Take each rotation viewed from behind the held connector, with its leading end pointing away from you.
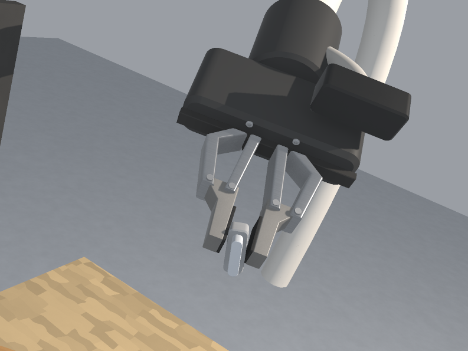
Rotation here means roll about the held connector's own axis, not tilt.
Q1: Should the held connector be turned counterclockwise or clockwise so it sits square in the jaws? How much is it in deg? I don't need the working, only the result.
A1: counterclockwise, 12.9°
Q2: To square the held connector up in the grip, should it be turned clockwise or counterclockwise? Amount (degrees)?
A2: counterclockwise, 12.9°
